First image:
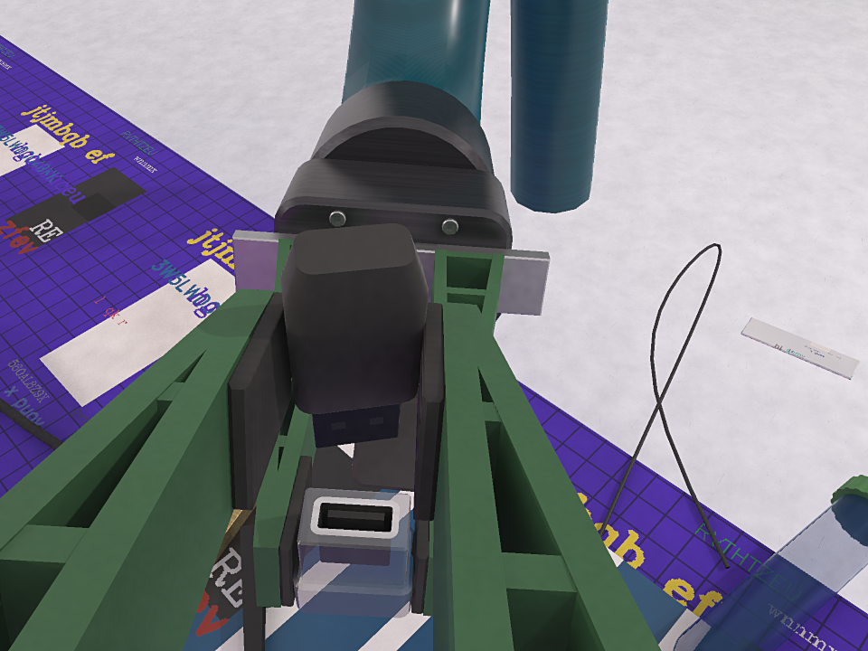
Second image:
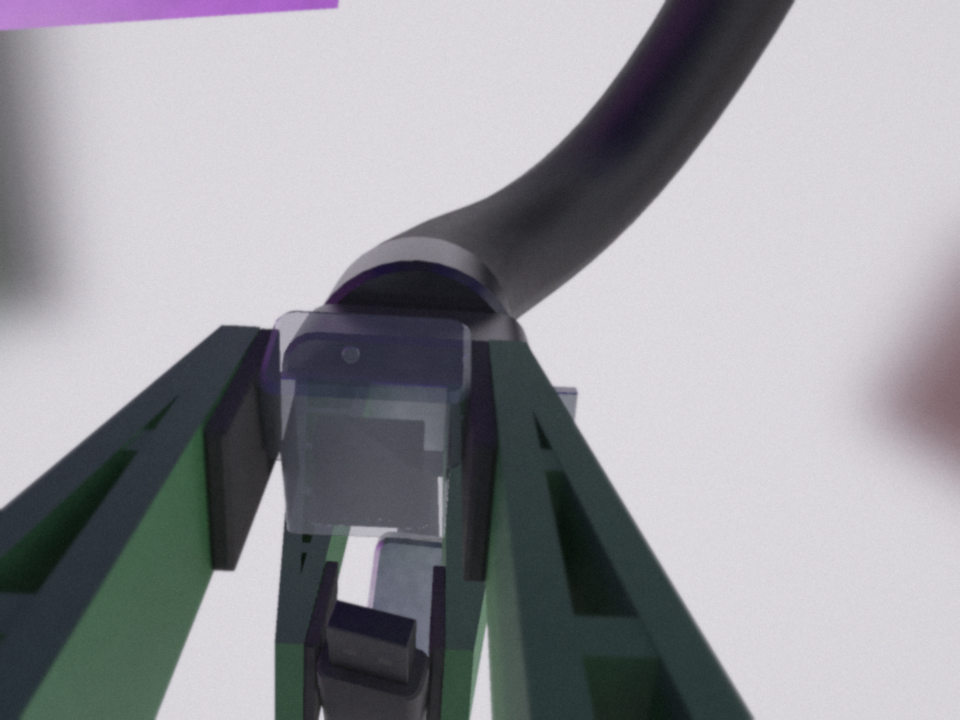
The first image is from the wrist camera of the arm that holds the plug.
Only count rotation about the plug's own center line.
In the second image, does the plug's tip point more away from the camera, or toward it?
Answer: Toward
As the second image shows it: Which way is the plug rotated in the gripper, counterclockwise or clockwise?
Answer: Clockwise
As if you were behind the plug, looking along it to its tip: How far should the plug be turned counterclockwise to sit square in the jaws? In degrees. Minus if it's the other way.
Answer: -13
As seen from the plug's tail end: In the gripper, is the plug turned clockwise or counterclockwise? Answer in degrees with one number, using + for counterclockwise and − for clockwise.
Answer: 13
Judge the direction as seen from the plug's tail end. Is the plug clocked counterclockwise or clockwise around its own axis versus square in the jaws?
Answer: Counterclockwise
